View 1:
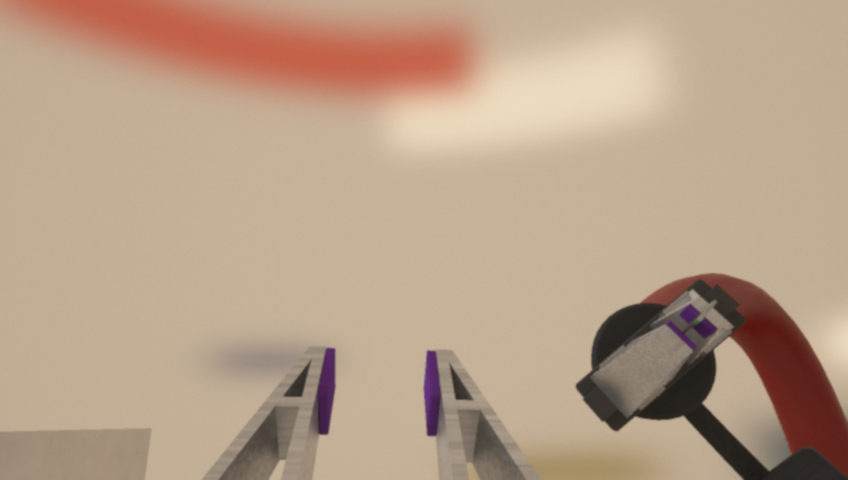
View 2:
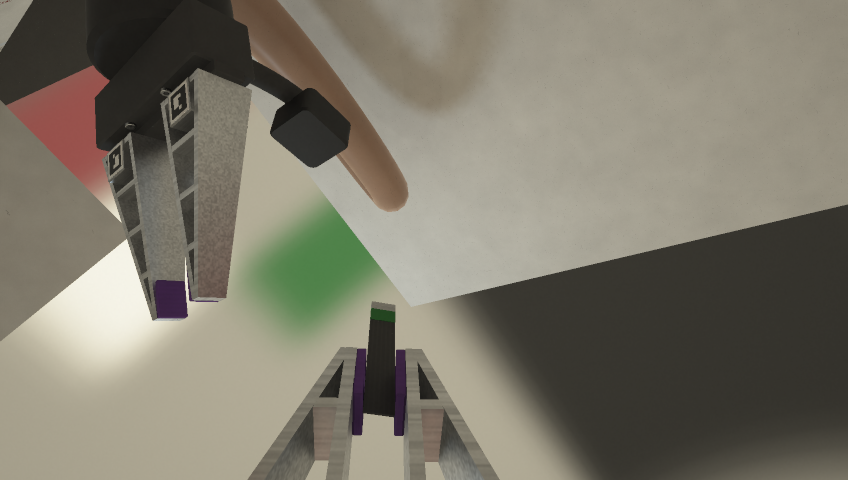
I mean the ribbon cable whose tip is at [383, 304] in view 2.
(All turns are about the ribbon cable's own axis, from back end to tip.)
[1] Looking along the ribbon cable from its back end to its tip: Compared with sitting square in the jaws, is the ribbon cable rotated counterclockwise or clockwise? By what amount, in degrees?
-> 9 deg clockwise

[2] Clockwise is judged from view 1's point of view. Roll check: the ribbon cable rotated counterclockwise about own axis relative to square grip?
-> yes

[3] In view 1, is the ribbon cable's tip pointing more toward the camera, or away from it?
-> toward

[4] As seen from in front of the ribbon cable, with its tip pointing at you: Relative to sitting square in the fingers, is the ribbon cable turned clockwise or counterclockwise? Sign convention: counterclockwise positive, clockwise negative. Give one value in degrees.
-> 9

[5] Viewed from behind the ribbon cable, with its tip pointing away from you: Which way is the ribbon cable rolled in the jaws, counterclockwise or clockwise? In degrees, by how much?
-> 9 deg clockwise
